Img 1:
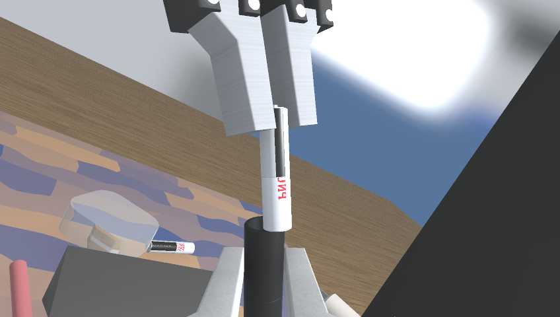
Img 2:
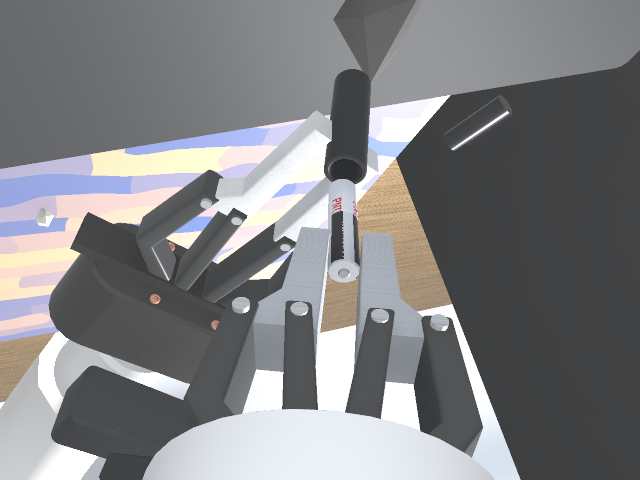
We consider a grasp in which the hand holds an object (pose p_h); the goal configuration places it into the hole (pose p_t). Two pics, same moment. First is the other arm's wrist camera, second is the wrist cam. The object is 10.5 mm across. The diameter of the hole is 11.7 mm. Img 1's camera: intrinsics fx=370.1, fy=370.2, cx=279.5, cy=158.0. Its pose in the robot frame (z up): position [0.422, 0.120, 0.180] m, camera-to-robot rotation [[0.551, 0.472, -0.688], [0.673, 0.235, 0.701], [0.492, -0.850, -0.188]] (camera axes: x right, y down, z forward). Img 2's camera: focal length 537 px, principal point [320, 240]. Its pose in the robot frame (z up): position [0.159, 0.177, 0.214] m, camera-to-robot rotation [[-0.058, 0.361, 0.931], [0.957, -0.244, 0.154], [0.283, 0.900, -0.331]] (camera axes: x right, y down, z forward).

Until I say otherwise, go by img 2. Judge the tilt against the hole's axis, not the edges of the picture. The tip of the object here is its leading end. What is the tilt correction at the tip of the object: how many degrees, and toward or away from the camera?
11° toward the camera

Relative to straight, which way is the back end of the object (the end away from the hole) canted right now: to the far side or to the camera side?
Camera side

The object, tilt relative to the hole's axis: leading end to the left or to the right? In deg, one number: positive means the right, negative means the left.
-4

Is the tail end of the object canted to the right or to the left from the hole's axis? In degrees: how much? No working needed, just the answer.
right, 4°

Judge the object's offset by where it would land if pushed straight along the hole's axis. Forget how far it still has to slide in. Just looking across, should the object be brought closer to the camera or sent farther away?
closer

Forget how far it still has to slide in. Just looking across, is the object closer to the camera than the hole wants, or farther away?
farther away
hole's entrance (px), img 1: [264, 223]
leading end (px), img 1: [277, 228]
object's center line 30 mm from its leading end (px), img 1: [274, 147]
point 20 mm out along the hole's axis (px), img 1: [265, 173]
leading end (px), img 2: [342, 189]
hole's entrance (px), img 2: [345, 171]
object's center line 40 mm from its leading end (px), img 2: [343, 263]
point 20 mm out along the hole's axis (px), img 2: [341, 212]
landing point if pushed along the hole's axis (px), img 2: [342, 187]
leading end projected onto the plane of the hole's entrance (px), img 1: [277, 231]

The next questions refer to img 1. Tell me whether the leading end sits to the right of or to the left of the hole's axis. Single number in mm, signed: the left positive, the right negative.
-4.9

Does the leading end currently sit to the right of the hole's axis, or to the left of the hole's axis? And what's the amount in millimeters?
right, 4.9 mm
